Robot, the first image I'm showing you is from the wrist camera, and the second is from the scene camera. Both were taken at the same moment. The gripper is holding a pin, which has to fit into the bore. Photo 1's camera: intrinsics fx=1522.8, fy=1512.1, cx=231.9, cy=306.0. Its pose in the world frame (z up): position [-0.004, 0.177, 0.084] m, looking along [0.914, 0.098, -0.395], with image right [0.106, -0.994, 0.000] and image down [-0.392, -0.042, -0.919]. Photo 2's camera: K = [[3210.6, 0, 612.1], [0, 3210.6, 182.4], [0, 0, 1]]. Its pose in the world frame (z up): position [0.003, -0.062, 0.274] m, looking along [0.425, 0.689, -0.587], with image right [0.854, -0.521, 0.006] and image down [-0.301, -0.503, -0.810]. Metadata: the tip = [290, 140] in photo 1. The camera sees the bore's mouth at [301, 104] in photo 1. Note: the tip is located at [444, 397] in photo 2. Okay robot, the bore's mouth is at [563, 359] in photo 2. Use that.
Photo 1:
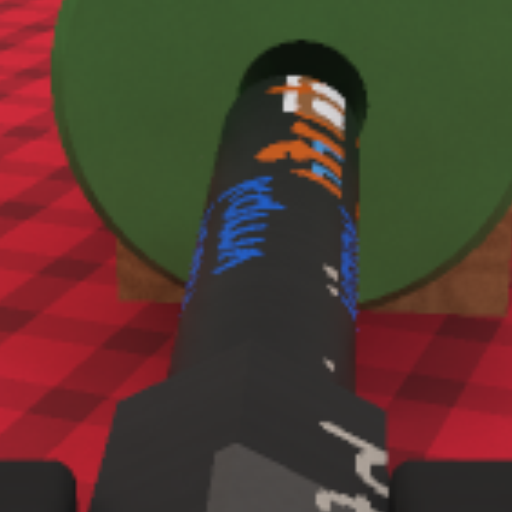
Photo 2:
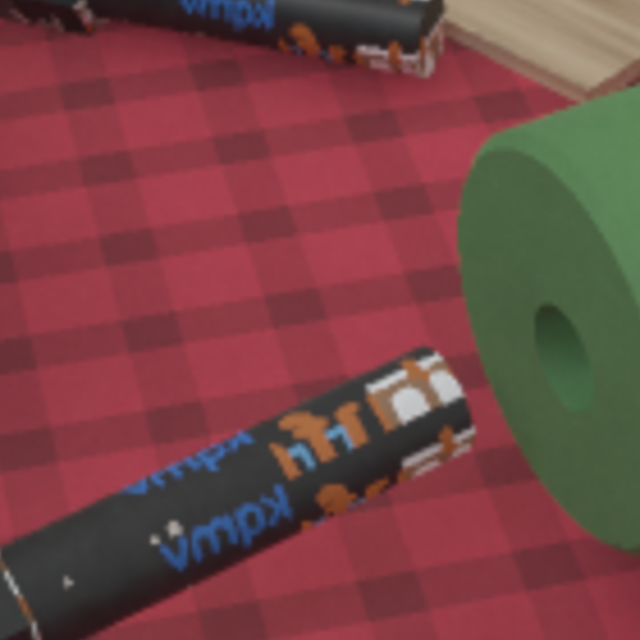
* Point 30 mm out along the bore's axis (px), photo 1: [279, 198]
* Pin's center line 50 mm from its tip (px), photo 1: [256, 431]
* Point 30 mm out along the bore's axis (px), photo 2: [332, 446]
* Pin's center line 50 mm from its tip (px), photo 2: [45, 592]
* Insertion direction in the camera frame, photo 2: [0.85, -0.30, 0.42]
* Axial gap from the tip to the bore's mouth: 16 mm
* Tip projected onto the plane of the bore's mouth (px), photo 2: [563, 353]
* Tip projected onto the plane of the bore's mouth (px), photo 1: [301, 96]
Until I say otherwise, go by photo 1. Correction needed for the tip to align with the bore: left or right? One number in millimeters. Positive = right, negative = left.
0
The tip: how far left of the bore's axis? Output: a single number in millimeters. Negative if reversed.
0
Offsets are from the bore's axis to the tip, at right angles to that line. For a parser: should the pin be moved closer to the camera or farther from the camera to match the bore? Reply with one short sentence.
It should be moved farther from the camera.
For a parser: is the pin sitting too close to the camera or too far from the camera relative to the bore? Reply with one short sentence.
It is too close to the camera.
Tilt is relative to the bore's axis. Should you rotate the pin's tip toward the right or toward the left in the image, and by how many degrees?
Toward the right, 3°
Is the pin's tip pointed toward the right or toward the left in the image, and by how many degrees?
Toward the left, 3°
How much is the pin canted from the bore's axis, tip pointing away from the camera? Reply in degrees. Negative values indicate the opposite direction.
-5
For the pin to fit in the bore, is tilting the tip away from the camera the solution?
Yes
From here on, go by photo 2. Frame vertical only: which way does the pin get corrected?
Toward the bottom
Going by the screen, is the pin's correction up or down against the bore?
The correction is down on the screen.
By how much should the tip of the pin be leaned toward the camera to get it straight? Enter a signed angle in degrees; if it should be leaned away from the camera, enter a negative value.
-3°
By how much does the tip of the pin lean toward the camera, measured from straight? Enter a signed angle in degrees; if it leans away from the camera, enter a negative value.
3°
